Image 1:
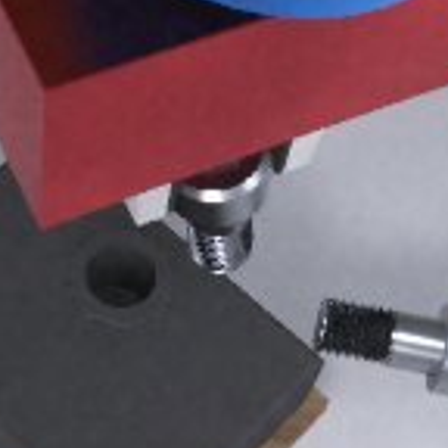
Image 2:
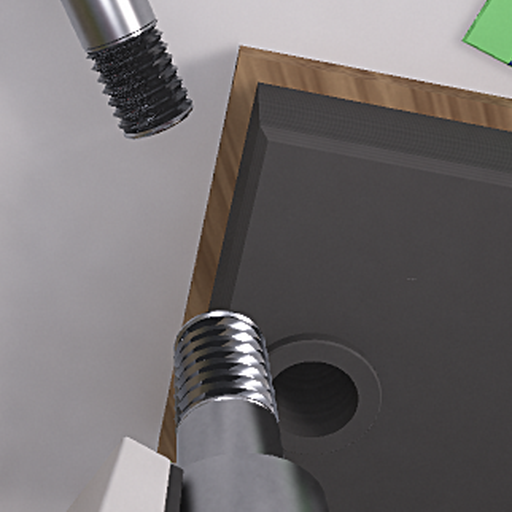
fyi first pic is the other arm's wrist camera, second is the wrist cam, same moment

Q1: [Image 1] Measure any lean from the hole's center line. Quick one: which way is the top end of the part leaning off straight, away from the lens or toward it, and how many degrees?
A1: Toward the lens, 3°
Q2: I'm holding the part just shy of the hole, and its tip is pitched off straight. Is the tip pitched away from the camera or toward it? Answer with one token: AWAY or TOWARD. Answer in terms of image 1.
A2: AWAY
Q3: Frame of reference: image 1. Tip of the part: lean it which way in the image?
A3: Left
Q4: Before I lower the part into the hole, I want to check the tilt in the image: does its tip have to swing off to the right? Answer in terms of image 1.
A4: No
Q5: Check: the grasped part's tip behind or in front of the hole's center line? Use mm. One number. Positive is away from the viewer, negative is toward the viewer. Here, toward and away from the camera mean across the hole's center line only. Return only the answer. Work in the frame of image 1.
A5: 10
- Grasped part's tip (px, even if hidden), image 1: [220, 246]
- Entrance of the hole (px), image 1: [120, 275]
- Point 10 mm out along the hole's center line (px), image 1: [123, 257]
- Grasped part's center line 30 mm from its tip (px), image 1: [216, 186]
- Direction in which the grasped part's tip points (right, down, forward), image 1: [0.13, 0.38, 0.91]
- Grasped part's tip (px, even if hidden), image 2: [219, 343]
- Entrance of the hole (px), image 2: [312, 400]
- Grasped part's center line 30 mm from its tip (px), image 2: [233, 495]
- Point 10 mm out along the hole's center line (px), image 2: [316, 438]
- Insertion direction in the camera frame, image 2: [0.03, -0.34, 0.94]
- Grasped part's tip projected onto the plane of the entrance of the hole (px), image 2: [220, 319]
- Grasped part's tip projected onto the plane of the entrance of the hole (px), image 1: [217, 259]
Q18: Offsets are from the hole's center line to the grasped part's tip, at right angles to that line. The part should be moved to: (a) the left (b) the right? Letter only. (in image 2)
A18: b
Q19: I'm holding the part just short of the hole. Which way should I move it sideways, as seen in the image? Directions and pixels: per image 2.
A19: Right.
